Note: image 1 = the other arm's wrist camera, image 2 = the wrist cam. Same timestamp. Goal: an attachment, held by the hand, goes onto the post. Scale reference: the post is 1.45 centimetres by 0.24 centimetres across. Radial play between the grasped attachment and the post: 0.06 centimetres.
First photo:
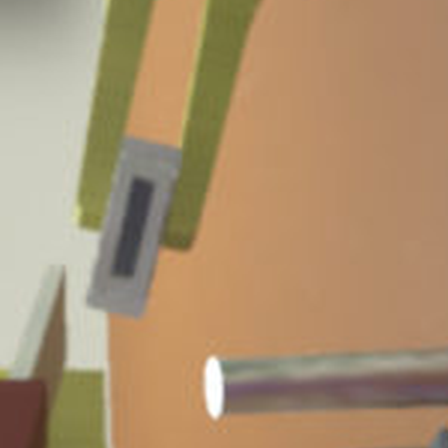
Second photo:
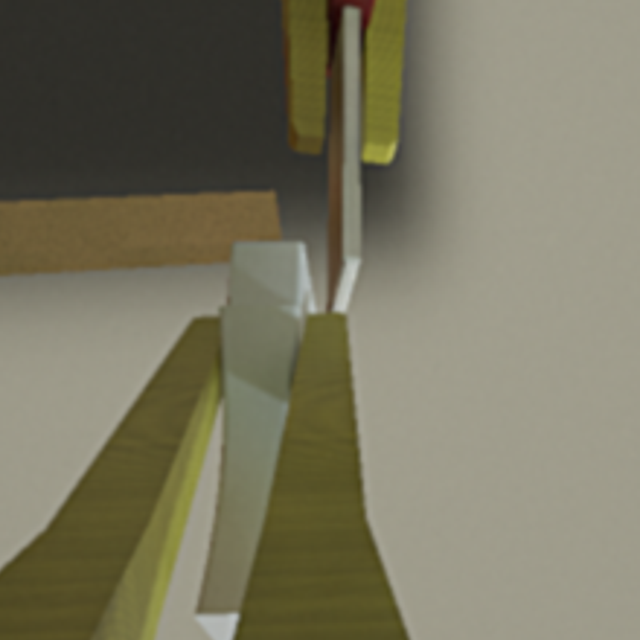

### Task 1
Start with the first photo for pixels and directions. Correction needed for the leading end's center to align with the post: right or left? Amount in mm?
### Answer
Left, 8 mm
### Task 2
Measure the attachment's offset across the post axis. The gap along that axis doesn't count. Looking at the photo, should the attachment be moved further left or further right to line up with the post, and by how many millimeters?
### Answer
Further left, 8 mm
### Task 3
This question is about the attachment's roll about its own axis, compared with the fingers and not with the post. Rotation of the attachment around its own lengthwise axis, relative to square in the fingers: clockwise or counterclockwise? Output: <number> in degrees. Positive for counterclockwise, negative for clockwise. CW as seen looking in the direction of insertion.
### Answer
0.2
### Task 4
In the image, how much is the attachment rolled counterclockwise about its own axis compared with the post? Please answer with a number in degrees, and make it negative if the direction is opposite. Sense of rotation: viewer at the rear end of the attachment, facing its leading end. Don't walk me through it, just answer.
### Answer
13.2
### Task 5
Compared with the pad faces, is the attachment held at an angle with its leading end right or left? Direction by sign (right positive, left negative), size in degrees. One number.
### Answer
-1.9
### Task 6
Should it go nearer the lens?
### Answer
No
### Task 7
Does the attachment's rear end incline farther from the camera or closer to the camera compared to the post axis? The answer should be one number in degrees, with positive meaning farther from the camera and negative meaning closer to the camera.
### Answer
12.4
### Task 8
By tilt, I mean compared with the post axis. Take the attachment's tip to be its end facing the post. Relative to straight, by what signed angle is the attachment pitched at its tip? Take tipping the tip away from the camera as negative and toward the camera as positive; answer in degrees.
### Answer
+12.4°
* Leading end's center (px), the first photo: (132, 228)
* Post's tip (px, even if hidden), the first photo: (58, 310)
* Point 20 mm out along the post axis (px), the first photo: (68, 274)
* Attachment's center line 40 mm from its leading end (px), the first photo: (135, 225)
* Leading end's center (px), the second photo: (275, 278)
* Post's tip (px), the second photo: (342, 292)
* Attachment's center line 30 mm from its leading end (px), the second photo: (263, 496)
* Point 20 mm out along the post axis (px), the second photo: (342, 408)
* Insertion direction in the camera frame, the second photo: [-0.03, -0.77, 0.64]
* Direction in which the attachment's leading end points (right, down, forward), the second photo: [0.00, -0.89, 0.45]
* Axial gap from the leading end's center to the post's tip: 7 mm
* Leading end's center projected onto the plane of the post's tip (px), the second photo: (277, 235)
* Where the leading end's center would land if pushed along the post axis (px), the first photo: (131, 240)
